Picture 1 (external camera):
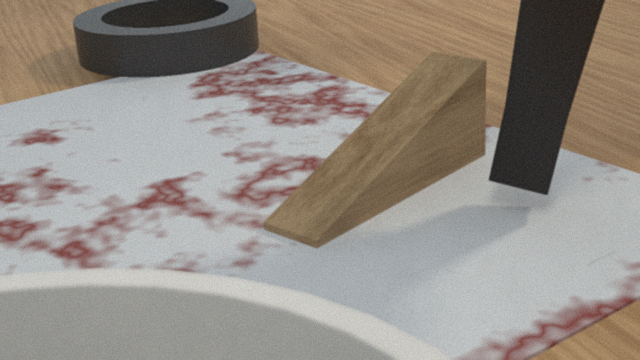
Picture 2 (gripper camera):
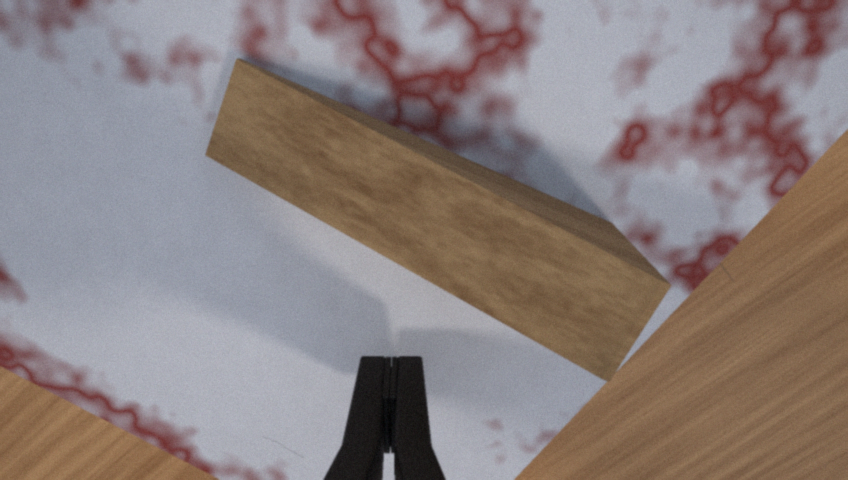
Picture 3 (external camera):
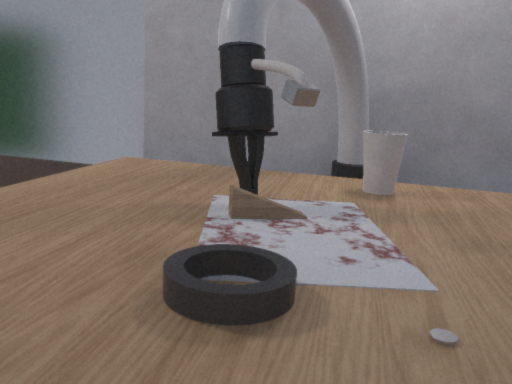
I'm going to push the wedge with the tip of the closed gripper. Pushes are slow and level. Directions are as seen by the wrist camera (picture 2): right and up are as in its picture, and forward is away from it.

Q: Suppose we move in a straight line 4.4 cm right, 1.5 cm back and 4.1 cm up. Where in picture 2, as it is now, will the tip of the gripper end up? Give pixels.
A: [563, 237]

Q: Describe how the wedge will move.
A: It slides, and turns counterclockwise by about 30° (seen from above).

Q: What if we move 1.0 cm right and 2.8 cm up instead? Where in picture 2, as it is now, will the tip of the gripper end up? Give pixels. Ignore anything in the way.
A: [426, 282]

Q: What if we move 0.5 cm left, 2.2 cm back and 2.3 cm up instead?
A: [367, 309]

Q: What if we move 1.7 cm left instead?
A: [331, 383]

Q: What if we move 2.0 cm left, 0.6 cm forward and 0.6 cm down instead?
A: [323, 402]
